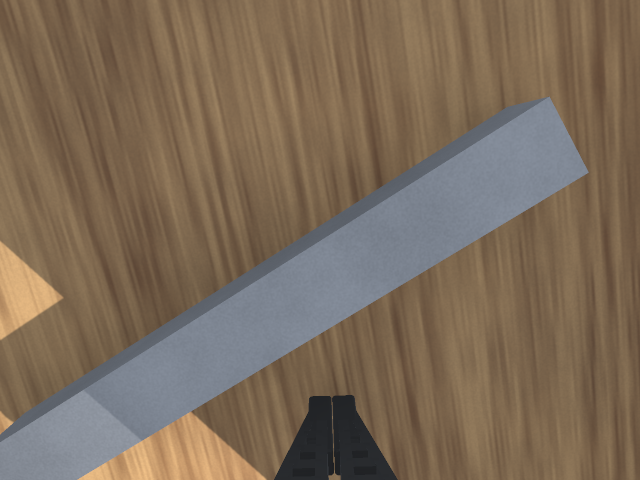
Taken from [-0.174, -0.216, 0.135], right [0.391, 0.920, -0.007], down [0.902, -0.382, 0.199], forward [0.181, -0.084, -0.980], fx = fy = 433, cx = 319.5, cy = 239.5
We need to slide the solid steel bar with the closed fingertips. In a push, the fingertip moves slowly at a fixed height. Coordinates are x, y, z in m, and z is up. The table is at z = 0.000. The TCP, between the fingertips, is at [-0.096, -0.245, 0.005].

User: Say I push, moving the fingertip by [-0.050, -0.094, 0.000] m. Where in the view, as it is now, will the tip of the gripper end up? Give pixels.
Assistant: [11, 379]

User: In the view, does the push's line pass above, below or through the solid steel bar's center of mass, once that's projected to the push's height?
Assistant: Below it

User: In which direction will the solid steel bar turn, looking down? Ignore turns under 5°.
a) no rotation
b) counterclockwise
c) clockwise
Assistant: c
